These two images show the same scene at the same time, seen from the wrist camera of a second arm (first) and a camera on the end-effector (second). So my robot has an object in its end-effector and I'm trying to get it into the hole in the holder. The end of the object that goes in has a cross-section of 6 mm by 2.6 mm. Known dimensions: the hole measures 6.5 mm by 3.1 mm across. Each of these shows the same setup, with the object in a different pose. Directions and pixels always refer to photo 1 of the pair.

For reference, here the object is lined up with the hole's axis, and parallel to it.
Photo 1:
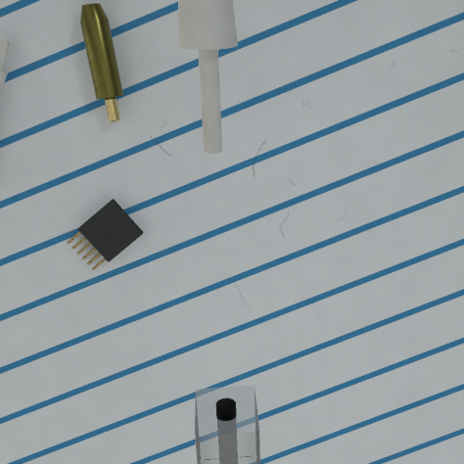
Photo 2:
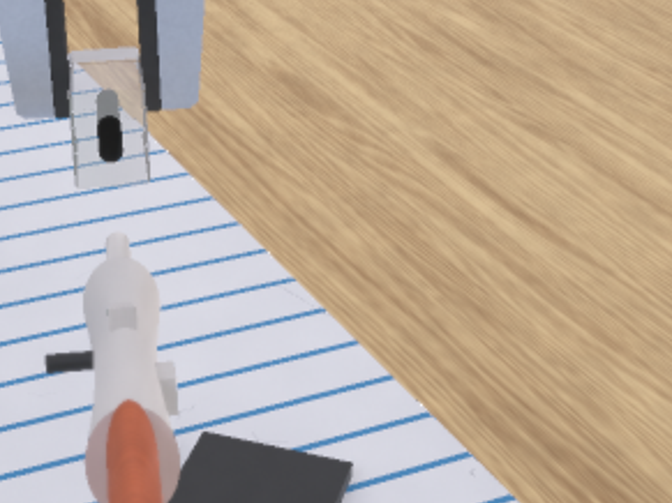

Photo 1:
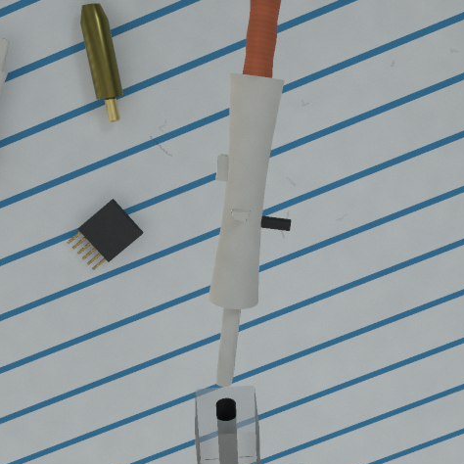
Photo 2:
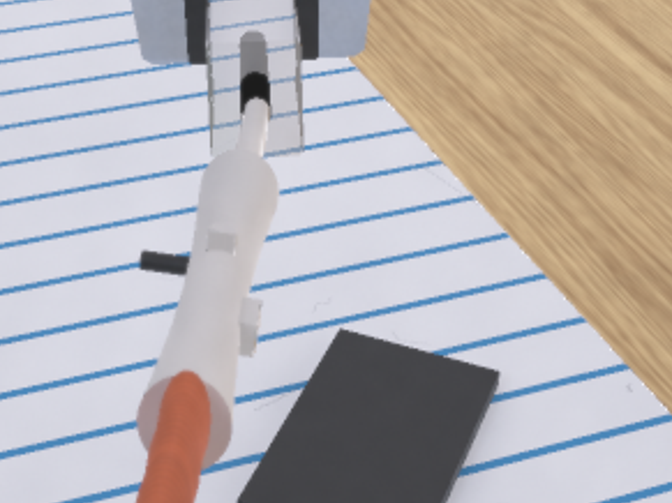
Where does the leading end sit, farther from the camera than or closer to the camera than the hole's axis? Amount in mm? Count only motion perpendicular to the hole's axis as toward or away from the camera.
0.1 mm farther
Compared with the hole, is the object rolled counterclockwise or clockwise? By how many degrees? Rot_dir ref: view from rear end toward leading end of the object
7.5° clockwise
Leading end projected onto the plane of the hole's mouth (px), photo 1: (226, 408)

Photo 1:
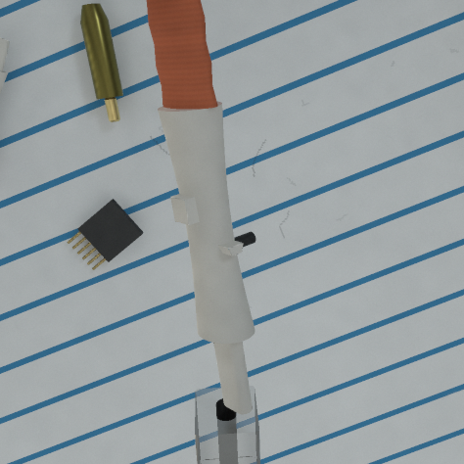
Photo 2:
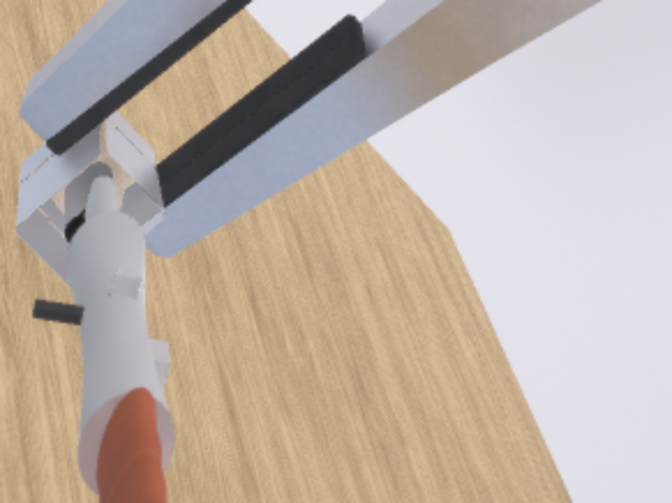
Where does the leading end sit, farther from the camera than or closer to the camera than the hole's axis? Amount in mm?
3.1 mm closer
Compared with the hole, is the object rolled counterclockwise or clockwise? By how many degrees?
35.6° counterclockwise
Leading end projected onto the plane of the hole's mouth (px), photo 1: (238, 419)
